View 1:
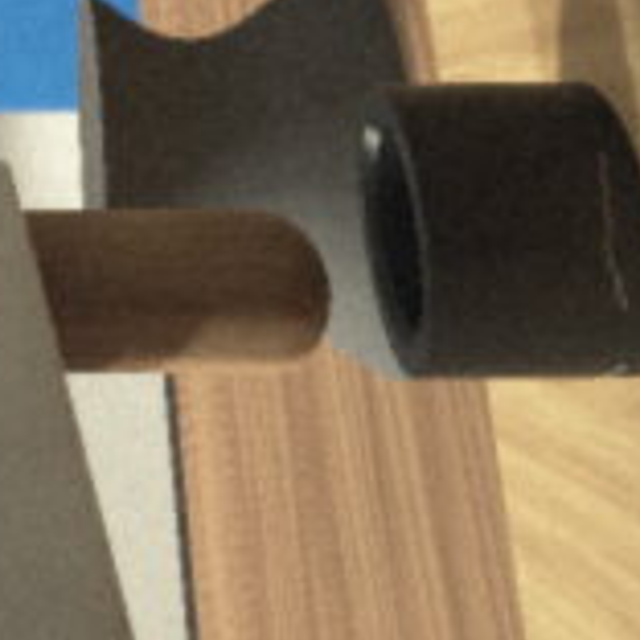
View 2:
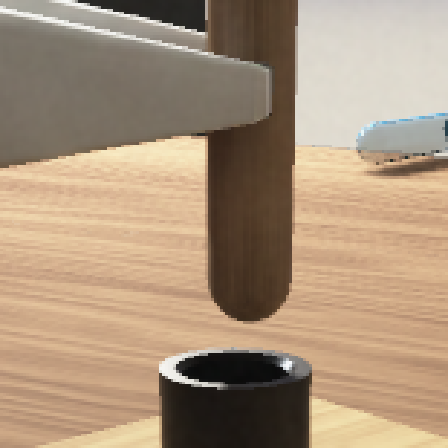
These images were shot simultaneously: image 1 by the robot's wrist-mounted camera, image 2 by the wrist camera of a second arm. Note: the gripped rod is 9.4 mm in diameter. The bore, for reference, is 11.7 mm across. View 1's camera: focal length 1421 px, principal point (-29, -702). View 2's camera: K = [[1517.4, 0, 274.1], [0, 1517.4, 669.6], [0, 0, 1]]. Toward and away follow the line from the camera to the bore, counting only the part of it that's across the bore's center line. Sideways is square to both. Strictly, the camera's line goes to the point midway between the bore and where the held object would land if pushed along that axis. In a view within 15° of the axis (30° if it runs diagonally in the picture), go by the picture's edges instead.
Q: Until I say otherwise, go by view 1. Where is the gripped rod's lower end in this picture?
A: (328, 288)
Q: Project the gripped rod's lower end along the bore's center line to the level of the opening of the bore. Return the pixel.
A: (378, 288)
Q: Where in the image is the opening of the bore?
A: (390, 224)
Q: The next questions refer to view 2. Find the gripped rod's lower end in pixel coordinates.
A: (249, 320)
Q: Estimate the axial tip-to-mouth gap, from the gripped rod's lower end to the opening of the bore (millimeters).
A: 3.5
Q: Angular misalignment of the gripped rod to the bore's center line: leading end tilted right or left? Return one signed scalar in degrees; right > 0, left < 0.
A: -1
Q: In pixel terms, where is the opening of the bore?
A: (235, 367)
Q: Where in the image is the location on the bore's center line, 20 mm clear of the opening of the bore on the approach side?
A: (234, 176)
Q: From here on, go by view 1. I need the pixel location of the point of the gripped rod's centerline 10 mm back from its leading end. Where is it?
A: (183, 289)
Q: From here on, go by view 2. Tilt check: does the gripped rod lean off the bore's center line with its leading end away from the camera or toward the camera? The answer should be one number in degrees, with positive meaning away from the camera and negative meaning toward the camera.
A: 0
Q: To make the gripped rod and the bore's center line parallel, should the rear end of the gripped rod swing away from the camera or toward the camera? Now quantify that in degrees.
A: 0°
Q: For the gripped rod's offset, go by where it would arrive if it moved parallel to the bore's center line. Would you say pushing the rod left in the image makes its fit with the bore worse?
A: No
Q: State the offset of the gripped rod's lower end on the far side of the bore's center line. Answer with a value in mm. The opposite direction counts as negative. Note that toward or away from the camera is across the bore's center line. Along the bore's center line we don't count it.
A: +6.6
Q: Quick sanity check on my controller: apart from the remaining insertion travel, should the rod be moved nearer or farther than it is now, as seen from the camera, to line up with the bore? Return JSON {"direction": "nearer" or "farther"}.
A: {"direction": "nearer"}
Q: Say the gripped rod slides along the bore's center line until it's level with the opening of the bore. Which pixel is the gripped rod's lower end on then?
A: (249, 351)
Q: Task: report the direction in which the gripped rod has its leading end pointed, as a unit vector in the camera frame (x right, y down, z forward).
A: [-0.02, 0.90, 0.44]
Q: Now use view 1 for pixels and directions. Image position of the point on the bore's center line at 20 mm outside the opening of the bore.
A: (94, 227)
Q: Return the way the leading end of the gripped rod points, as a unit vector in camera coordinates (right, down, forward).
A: [1.00, -0.01, 0.00]
